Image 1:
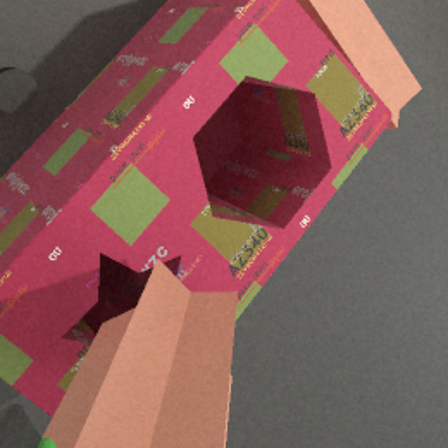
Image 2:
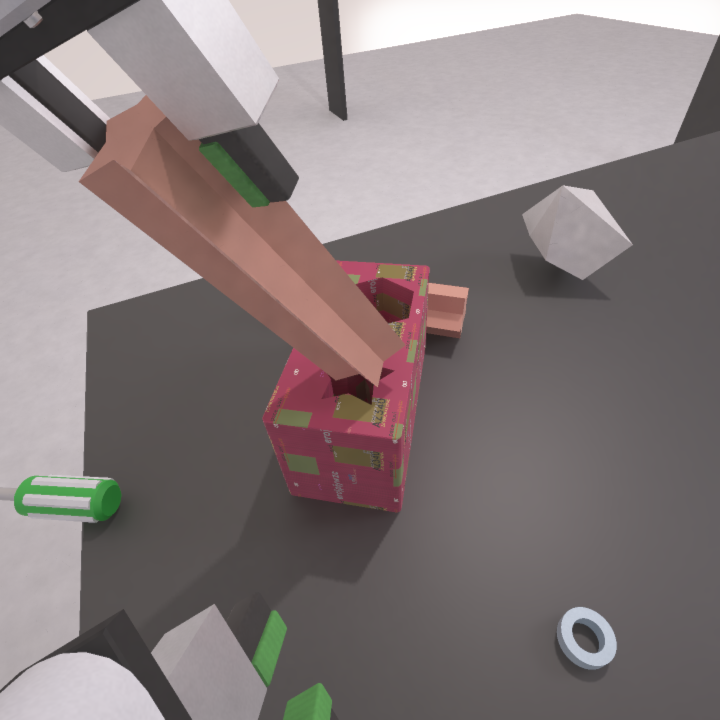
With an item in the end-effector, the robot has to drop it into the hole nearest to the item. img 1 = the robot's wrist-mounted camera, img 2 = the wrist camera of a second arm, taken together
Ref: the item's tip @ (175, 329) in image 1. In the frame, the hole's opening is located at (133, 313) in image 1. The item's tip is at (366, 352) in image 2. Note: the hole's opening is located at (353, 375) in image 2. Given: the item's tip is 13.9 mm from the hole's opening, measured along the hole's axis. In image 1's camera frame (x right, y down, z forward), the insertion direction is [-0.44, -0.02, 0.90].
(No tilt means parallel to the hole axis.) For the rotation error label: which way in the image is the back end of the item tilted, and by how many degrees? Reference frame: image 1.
Left, 28°
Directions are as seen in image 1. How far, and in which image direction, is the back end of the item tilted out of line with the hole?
28° to the left
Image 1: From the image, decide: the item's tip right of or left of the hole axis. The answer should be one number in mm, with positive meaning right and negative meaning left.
8.5
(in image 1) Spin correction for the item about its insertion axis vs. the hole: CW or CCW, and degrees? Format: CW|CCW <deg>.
CCW 13
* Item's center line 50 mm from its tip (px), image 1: (152, 410)
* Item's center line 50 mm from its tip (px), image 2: (316, 303)
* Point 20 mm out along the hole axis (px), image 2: (350, 349)
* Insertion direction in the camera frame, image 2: [0.07, 0.70, 0.71]
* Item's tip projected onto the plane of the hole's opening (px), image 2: (368, 370)
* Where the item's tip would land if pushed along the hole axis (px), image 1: (159, 314)
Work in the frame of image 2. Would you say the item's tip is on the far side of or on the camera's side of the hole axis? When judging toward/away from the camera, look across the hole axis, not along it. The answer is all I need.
Far side
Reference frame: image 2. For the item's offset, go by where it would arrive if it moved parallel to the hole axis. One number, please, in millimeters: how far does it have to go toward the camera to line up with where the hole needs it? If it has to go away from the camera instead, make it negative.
+2.8 mm
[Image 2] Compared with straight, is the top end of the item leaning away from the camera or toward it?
Toward
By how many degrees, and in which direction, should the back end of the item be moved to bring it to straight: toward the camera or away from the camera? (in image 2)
14°, away from the camera
